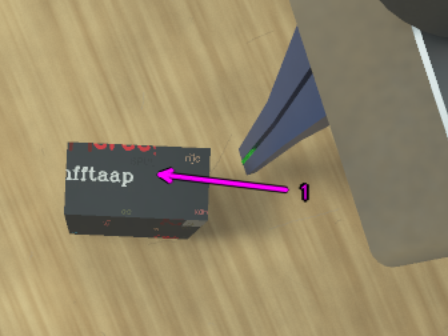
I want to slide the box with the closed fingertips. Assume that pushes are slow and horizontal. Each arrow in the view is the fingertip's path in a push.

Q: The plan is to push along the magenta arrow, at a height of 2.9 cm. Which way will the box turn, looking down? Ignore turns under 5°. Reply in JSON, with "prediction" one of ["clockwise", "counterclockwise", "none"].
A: {"prediction": "counterclockwise"}
